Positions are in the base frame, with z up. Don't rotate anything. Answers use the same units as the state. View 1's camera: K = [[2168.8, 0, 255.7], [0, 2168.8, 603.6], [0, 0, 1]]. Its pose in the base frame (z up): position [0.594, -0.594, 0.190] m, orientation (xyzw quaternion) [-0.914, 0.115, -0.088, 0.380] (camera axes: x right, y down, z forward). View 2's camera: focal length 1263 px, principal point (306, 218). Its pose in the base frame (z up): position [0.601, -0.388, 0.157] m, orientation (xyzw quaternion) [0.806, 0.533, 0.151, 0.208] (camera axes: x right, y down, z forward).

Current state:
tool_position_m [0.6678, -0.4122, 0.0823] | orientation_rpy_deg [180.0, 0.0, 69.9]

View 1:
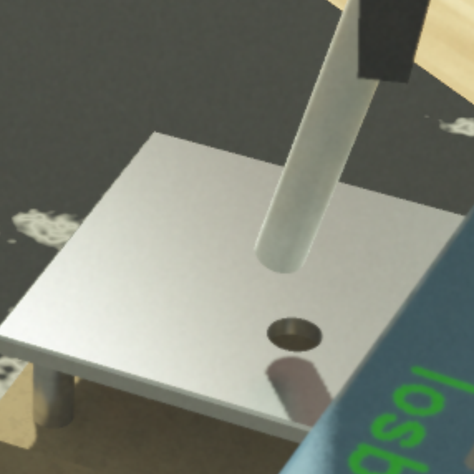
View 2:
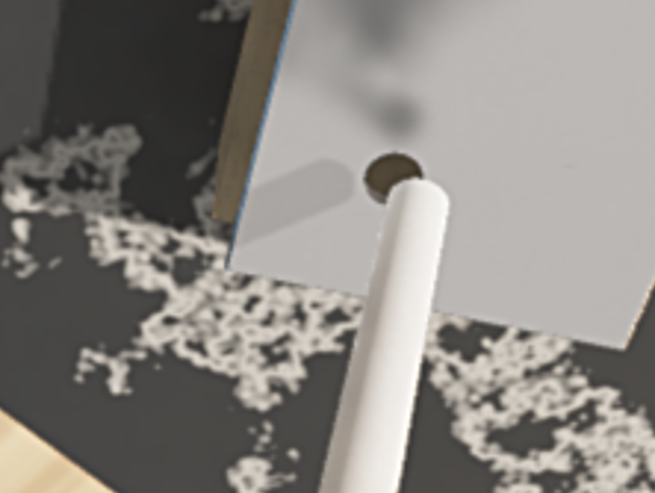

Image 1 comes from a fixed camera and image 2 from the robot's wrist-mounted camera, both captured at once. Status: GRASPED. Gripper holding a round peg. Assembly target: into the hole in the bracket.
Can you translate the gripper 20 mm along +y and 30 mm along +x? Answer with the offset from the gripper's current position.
[0.0300, 0.0200, 0.0000]
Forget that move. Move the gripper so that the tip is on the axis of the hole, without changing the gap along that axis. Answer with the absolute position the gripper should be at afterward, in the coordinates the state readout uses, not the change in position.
[0.6698, -0.4149, 0.0823]
